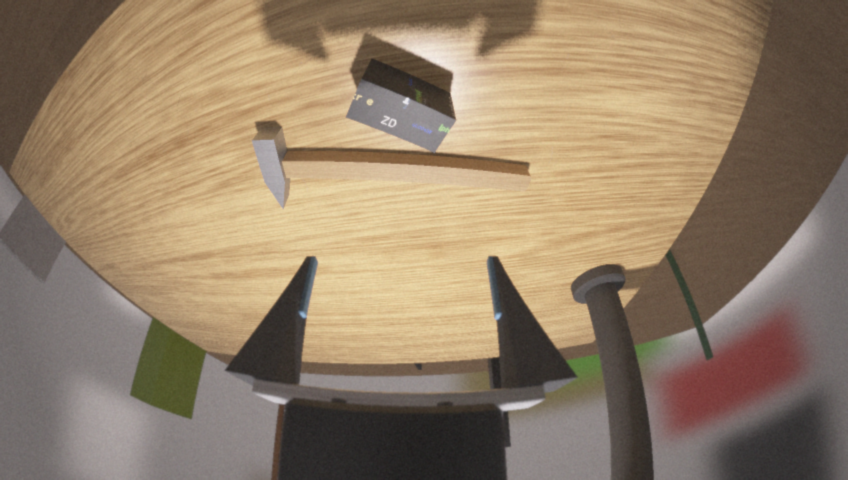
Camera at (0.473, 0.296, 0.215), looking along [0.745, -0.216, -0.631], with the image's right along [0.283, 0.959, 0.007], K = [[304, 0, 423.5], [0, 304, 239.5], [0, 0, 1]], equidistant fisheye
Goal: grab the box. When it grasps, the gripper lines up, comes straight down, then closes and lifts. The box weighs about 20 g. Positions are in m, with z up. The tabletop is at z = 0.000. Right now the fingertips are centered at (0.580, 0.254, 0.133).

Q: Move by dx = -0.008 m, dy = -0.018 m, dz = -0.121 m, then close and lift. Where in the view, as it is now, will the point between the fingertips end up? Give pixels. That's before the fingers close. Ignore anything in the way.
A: (382, 124)

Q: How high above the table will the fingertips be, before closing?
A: 0.012 m

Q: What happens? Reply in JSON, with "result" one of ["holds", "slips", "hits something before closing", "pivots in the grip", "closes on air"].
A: {"result": "hits something before closing"}
